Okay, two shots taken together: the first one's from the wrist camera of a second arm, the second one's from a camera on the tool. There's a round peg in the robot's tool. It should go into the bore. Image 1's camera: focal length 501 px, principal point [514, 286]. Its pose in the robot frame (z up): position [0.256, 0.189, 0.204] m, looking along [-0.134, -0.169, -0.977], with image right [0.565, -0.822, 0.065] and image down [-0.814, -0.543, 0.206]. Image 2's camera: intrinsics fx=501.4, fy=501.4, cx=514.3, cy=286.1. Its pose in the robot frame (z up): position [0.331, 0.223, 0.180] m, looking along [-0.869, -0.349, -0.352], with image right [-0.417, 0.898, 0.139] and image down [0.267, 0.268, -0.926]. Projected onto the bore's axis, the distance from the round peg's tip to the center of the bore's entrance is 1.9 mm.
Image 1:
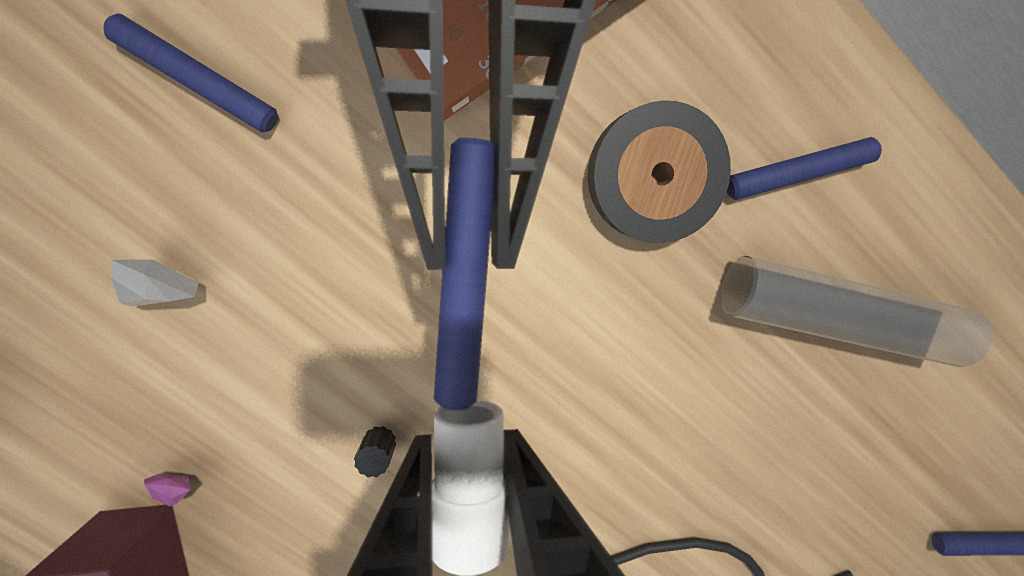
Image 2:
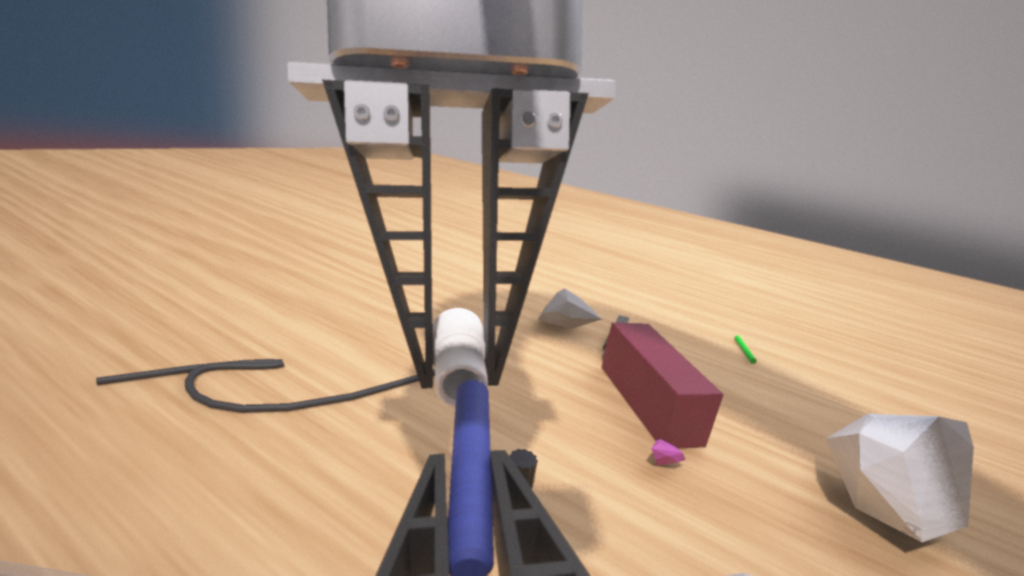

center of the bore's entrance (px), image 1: [468, 411]
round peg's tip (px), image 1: [454, 404]
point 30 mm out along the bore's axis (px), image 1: [468, 286]
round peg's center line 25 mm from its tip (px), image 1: [462, 299]
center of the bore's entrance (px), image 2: [461, 387]
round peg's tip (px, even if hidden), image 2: [472, 390]
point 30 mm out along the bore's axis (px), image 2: [467, 455]
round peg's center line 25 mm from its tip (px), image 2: [471, 447]
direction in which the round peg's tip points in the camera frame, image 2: [-0.07, -0.41, 0.91]
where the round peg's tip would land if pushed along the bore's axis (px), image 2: [472, 387]
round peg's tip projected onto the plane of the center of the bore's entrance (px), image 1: [455, 411]
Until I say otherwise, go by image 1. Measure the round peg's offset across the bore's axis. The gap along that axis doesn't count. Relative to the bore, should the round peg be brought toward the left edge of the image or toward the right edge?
It should be brought toward the right edge.
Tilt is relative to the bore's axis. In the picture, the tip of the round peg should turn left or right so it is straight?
right
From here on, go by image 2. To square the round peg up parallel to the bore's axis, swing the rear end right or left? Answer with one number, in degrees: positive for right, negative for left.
+4.6
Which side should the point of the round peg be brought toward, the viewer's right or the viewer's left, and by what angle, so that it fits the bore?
The viewer's left, 4.6°
